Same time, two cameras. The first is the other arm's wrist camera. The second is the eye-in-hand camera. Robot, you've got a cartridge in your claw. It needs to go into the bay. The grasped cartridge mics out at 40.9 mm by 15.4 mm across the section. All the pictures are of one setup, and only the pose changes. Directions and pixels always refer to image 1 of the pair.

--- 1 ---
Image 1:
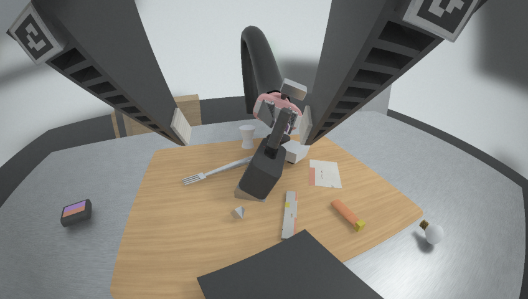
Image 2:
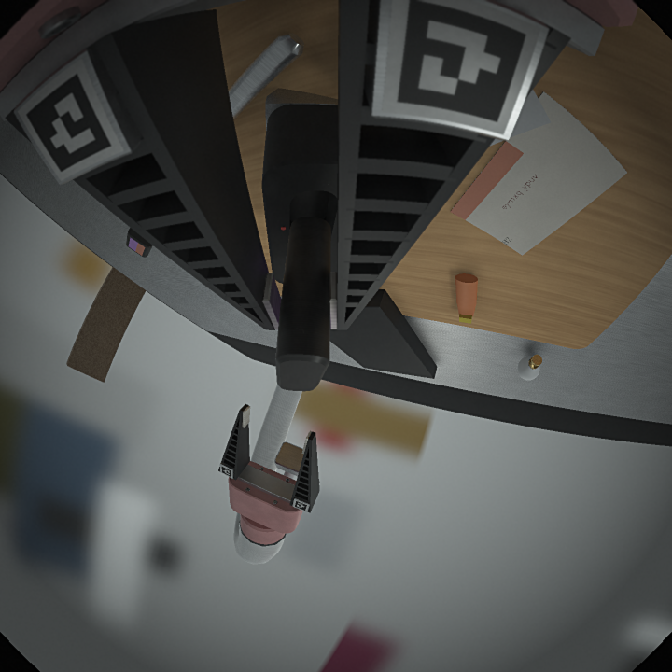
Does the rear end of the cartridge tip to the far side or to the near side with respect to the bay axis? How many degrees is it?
7° to the far side
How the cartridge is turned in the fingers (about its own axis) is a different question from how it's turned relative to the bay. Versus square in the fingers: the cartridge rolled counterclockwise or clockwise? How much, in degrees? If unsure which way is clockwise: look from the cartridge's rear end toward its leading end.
11° clockwise
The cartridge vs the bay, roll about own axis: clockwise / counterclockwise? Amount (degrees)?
3° clockwise
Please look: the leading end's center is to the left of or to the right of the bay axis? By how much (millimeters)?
2.5 mm left
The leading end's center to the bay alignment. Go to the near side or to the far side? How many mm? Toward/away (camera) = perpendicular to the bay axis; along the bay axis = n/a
2.1 mm to the far side

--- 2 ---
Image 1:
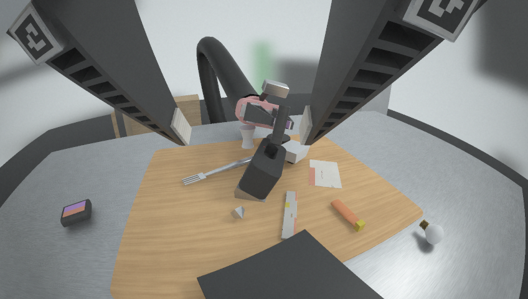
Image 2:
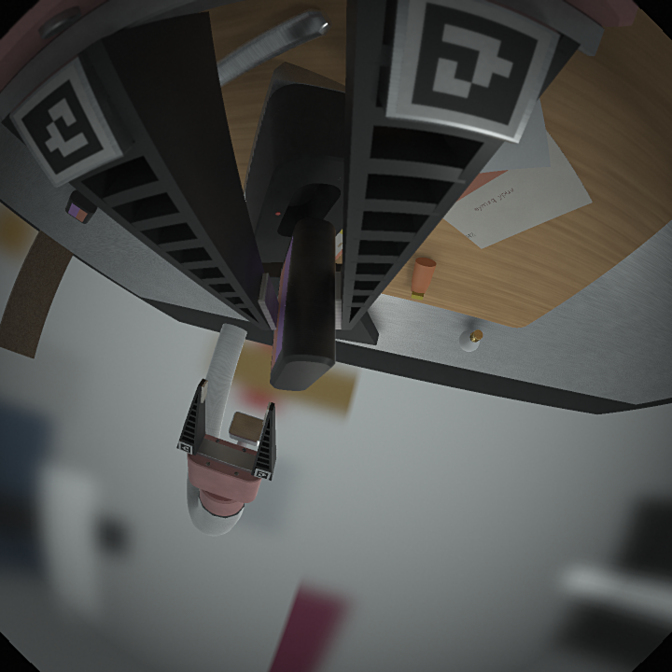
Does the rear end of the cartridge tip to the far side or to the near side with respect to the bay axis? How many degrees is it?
13° to the far side
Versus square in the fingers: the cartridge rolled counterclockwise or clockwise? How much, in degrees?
20° clockwise
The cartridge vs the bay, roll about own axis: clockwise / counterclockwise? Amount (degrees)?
2° counterclockwise
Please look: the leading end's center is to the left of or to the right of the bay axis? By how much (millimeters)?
1.1 mm left
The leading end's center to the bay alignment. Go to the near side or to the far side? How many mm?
2.9 mm to the far side

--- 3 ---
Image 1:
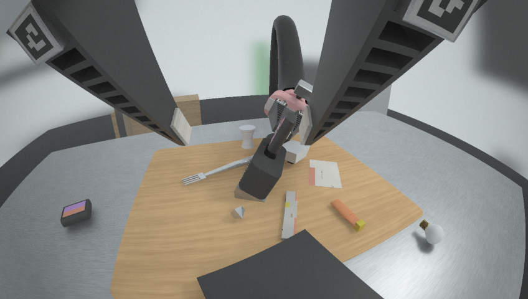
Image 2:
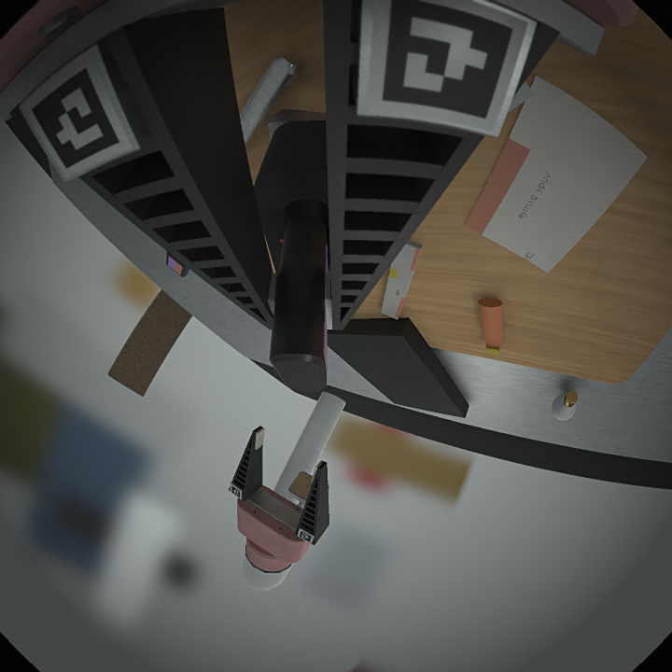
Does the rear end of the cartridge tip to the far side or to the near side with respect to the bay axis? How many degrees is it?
0°
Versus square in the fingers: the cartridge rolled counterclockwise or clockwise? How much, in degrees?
0°
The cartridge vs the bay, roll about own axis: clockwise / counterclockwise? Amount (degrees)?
0°
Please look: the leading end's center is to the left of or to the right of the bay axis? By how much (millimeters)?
0.0 mm
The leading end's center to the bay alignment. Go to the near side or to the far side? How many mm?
0.0 mm

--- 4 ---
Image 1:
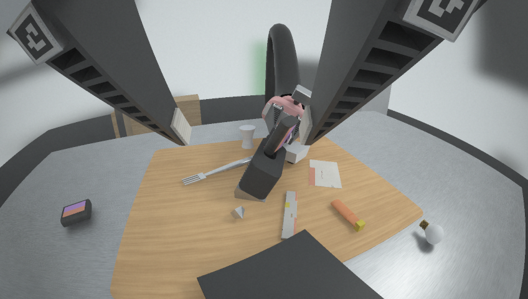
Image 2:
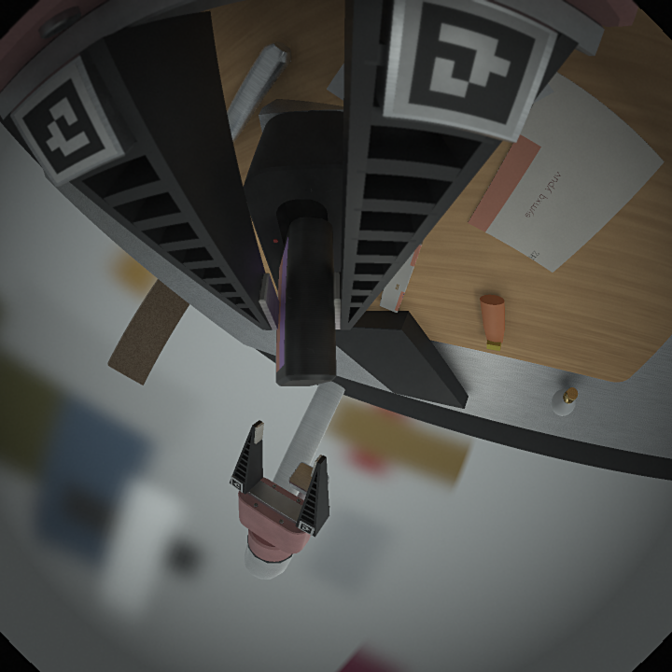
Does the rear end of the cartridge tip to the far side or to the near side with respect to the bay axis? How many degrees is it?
7° to the near side
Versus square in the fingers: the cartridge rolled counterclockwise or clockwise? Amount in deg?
18° clockwise
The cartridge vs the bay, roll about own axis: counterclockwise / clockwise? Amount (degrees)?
17° clockwise
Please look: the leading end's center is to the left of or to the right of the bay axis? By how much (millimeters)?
0.6 mm left
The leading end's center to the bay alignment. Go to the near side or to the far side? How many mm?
0.5 mm to the near side
